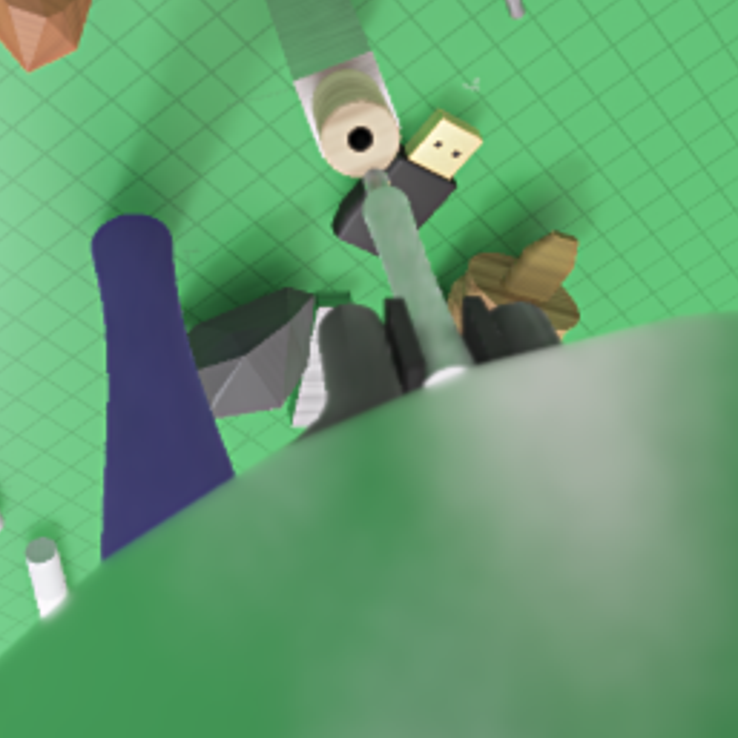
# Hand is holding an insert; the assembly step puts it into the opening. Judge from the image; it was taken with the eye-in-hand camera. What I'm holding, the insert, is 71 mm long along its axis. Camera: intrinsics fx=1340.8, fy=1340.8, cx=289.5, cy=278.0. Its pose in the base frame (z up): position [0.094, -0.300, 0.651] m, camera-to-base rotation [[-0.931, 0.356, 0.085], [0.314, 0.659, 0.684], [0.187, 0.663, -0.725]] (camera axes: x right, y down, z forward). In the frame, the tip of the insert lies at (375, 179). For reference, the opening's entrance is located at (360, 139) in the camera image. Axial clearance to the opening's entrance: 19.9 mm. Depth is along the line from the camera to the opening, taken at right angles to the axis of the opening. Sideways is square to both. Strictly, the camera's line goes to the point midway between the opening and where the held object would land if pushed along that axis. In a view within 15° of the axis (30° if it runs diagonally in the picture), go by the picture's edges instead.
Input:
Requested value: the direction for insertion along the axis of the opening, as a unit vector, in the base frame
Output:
[0.00, 0.40, -0.92]

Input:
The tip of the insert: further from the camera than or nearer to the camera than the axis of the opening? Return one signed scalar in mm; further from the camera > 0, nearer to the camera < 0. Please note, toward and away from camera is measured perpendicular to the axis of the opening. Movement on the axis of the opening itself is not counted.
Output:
1

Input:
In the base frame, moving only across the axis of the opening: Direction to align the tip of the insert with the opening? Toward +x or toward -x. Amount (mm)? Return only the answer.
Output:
0 mm

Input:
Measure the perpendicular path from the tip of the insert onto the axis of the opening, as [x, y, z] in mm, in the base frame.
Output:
[-0.1, -0.6, -0.3]

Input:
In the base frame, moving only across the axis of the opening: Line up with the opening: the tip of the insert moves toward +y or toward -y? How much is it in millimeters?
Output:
1 mm -y

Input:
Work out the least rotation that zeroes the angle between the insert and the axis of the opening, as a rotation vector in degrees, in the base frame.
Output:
[0, 0, 0]
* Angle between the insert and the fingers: 0 degrees
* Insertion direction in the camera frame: [-0.05, -0.35, 0.94]
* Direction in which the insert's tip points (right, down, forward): [-0.04, -0.35, 0.94]
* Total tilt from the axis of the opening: 0 degrees
